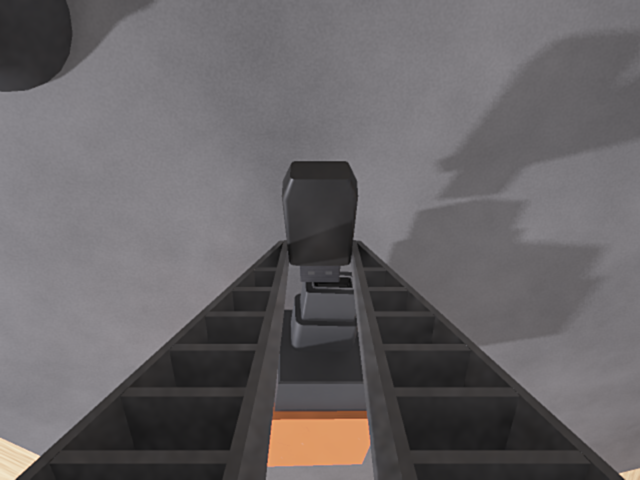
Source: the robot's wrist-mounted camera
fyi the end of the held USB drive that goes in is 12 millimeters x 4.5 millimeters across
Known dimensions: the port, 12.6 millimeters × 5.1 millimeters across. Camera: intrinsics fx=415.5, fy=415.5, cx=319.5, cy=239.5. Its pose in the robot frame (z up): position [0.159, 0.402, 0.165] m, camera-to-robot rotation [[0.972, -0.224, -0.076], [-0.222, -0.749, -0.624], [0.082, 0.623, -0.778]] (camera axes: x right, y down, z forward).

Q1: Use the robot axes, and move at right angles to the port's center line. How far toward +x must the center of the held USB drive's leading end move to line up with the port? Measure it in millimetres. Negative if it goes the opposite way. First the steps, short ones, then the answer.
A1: Move to the right ≈ 4.3 mm, along [0.91, -0.34, 0.23]
Move further from the camera ≈ 1.9 mm, along [0.21, -0.08, -0.97]
x: 4.3 × 0.91 + 1.9 × 0.21 = 4.3 mm
Answer: 4.3

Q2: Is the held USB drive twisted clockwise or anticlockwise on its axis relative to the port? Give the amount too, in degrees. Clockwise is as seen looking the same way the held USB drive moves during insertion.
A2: 4 degrees clockwise

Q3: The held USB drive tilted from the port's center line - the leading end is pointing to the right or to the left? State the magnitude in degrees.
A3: 5 degrees right

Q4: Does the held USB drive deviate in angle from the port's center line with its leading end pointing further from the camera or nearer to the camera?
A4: further

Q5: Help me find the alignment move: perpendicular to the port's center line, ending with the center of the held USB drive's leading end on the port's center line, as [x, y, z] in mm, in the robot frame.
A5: [4.4, -1.6, -0.9]

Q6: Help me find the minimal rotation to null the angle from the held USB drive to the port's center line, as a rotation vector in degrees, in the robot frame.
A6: [-14, 5, -9]

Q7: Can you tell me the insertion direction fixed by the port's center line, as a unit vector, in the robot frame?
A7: [-0.35, -0.94, 0.00]
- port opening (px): (332, 282)
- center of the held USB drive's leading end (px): (319, 276)
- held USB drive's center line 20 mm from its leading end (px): (319, 238)
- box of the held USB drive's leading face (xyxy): [300, 270, 339, 282]
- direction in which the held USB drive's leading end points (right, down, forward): [0.00, 0.59, 0.81]
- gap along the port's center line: 3.1 mm
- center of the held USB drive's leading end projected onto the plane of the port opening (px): (318, 283)
